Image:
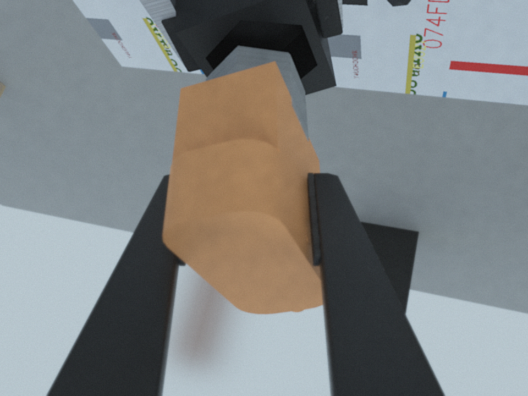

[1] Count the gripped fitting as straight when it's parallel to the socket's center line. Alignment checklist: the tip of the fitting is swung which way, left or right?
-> right
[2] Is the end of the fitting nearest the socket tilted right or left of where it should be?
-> right
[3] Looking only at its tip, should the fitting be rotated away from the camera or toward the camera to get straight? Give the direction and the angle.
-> Toward the camera, 4.9°
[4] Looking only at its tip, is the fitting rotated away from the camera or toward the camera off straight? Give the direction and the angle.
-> Away from the camera, 4.9°
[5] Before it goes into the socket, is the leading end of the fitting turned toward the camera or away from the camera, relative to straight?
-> away
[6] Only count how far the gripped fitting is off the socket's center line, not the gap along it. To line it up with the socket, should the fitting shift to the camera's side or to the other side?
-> the camera's side
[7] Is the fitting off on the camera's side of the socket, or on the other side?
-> the other side
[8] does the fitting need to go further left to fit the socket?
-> no
